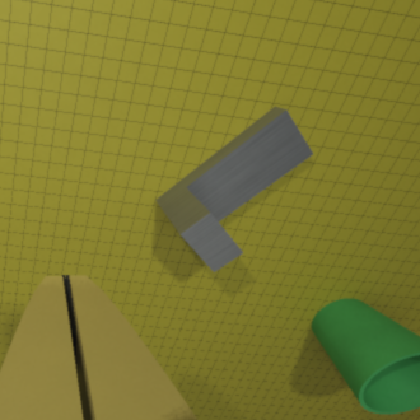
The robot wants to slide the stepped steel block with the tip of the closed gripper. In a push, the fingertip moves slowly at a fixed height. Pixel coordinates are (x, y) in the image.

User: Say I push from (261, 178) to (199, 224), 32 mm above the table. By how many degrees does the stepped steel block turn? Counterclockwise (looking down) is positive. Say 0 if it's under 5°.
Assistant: 0
